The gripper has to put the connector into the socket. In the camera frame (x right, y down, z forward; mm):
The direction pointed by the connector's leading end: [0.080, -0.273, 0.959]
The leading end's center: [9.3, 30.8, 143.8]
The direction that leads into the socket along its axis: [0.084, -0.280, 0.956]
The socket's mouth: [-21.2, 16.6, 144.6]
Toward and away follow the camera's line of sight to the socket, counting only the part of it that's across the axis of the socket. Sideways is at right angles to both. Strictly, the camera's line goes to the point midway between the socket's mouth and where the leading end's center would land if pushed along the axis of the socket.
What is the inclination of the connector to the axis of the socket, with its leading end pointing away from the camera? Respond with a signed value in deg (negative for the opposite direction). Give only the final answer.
0
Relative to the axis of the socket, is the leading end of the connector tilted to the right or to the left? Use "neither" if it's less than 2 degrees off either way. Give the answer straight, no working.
neither
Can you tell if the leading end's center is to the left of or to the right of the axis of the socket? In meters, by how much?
Right, 0.033 m
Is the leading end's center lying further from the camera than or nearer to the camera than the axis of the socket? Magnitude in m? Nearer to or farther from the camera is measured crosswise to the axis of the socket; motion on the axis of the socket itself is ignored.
Further, 0.005 m
